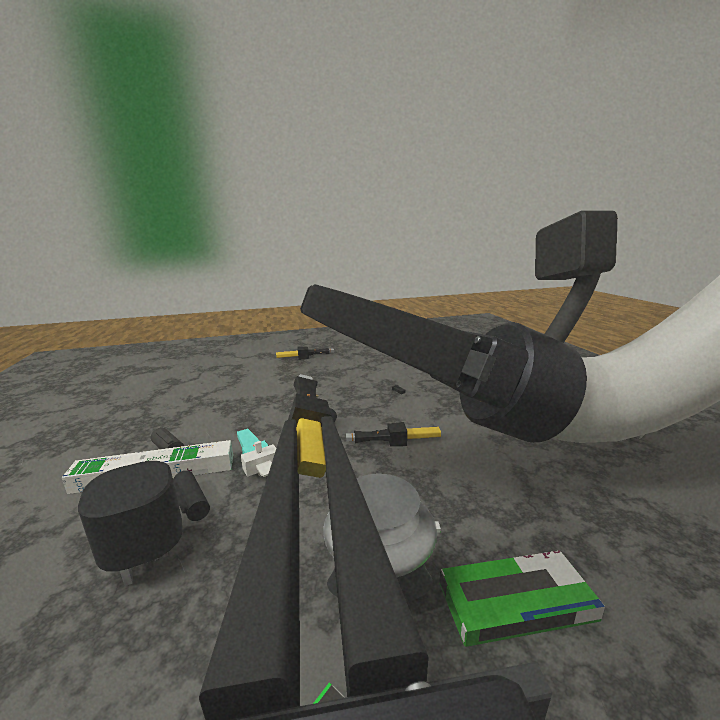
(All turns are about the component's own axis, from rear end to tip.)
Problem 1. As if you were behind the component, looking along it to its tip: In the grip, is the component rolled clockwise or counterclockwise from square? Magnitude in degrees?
20 degrees clockwise
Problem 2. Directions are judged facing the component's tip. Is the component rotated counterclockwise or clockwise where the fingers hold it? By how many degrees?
20 degrees counterclockwise
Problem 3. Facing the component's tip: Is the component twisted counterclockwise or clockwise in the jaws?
counterclockwise
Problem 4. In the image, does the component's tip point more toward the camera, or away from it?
away
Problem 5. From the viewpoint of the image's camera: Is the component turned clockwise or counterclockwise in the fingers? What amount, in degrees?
20 degrees clockwise
